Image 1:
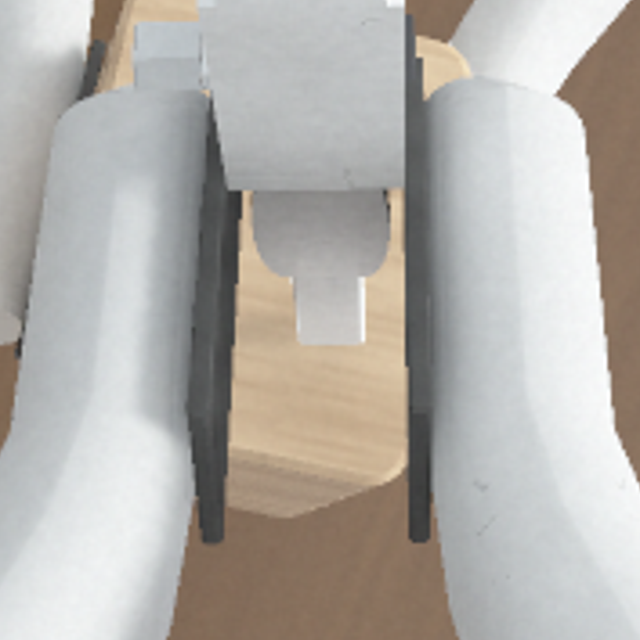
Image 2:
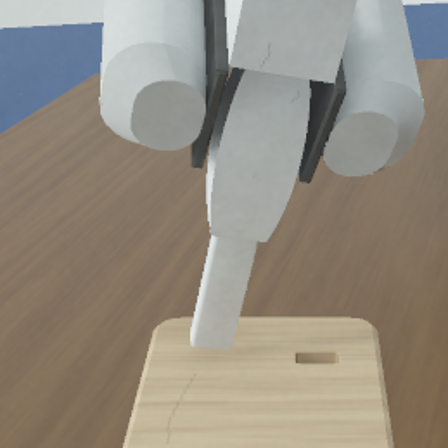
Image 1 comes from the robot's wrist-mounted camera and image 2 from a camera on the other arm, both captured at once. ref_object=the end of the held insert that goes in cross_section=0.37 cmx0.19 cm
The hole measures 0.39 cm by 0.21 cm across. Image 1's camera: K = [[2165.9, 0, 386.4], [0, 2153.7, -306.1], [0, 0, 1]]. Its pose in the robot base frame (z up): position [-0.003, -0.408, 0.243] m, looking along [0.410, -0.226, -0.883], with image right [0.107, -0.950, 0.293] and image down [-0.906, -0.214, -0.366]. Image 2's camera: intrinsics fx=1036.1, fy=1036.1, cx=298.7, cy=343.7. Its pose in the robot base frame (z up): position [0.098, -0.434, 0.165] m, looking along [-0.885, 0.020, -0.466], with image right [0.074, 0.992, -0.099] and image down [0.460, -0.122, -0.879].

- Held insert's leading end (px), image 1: [331, 328]
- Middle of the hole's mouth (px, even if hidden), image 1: [164, 281]
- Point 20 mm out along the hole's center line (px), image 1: [209, 215]
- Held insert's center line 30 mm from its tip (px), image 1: [315, 104]
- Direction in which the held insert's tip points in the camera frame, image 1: [0.00, 0.57, 0.82]
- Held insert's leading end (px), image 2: [210, 342]
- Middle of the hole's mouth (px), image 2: [317, 357]
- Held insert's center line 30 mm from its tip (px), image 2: [284, 25]
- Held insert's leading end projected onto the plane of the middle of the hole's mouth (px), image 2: [211, 353]
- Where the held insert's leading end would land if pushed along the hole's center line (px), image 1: [328, 331]
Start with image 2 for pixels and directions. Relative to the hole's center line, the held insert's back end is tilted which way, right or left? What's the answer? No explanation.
Right
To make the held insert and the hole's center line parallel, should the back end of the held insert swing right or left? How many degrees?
Left, 13°
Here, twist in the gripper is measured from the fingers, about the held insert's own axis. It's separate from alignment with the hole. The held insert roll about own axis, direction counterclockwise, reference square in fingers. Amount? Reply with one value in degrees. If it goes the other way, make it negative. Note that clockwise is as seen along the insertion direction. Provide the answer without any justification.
0
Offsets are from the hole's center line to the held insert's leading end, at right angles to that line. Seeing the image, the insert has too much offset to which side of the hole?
The left
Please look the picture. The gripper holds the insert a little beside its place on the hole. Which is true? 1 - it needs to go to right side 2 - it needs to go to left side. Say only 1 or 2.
1
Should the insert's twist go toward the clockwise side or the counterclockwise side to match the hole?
clockwise
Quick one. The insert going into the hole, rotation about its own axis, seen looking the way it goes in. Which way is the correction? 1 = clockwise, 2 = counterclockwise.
1
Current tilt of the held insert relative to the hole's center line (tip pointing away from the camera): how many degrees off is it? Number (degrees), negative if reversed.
9
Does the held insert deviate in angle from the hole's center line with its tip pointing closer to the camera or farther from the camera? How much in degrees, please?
Farther, 9°
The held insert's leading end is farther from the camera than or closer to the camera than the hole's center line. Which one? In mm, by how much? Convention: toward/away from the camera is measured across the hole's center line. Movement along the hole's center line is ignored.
Farther, 1.1 mm
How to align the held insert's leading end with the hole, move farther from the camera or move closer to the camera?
Closer
